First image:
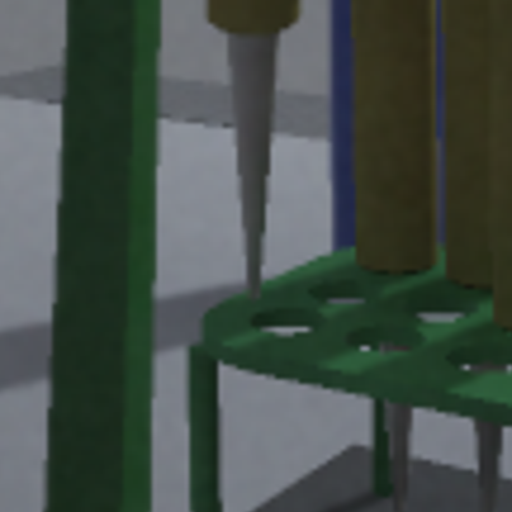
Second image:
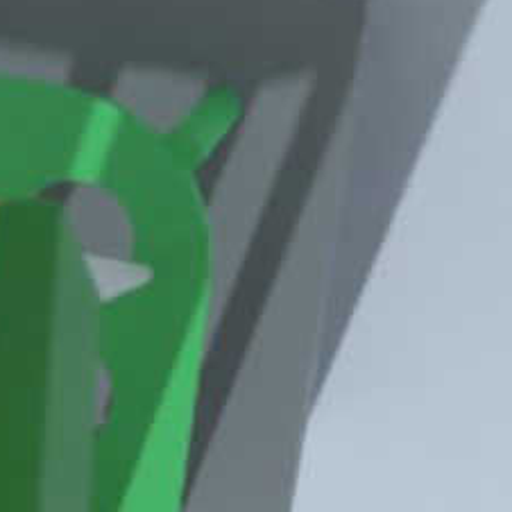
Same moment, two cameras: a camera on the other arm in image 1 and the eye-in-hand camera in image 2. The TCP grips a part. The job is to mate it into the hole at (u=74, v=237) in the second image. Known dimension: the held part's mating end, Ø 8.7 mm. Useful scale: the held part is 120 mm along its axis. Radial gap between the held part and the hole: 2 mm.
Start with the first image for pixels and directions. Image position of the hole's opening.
(288, 320)

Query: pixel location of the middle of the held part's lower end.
(254, 297)

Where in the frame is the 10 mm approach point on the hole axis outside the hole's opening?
(287, 259)

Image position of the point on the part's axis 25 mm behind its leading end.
(253, 158)

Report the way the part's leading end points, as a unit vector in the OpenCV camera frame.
[0.00, 0.95, 0.30]

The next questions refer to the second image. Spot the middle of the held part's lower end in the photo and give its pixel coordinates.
(143, 273)

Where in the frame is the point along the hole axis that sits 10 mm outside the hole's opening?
(57, 255)

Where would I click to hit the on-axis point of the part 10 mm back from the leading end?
(119, 276)

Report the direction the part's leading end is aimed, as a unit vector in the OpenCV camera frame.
[0.12, -0.02, 0.99]

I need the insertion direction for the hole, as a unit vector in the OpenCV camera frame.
[0.02, -0.19, 0.98]

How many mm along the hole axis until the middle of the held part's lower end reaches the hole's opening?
2 mm

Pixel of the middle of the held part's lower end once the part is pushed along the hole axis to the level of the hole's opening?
(146, 270)

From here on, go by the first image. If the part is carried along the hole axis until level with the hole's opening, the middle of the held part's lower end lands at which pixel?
(254, 308)

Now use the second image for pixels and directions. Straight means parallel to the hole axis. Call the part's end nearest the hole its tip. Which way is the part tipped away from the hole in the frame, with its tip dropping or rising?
dropping

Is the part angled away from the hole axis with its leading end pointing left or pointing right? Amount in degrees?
5.8° right

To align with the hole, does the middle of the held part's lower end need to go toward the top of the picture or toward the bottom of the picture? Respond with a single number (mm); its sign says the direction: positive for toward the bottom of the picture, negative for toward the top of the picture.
-4

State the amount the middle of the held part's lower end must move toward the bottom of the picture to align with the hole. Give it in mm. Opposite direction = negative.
-4

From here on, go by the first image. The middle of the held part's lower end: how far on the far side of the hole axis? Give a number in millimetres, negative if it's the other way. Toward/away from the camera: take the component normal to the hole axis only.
6

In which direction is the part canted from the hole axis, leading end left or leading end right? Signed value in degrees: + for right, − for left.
-1.0
